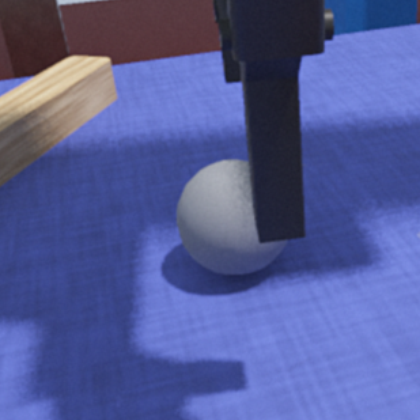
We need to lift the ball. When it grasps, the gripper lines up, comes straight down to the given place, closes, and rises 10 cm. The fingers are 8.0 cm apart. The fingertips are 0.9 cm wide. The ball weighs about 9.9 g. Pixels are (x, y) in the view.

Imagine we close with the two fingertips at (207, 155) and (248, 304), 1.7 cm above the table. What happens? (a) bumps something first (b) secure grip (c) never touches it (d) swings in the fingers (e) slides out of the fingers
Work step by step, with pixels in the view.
Way in: clear.
The fingers overlap it by 1.5 cm from their tips.
Width at the pads: 3.0 cm
Once gripped, the pads press on it about 10° from head-on.
Weight: about 9.9 g
Center of mass: (234, 217), 0.3 cm horizontally from the middle of where it's gripped
The pads can hold that.
Answer: b
